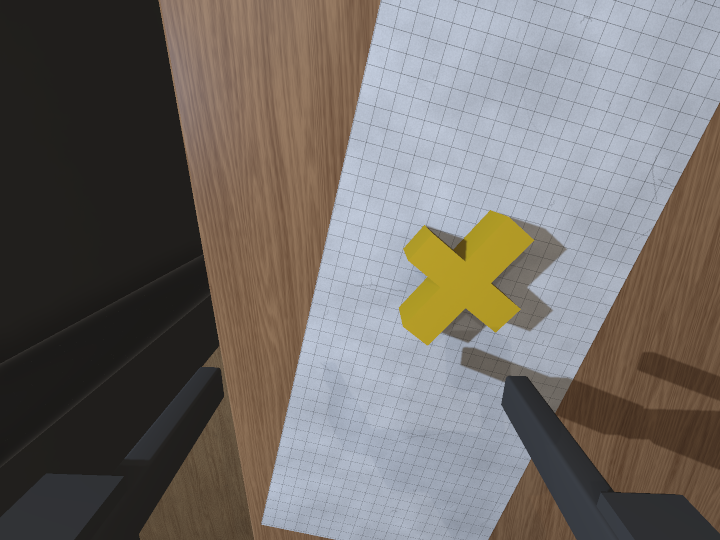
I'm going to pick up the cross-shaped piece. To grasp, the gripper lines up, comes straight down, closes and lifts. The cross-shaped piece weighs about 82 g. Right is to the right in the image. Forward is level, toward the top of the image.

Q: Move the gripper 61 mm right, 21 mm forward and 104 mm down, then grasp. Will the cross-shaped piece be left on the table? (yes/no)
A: no

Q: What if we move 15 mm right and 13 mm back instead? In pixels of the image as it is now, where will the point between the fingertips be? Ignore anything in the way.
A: (398, 415)

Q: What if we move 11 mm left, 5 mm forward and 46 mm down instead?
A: (342, 321)

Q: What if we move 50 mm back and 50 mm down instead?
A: (363, 406)

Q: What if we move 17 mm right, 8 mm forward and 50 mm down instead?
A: (396, 314)
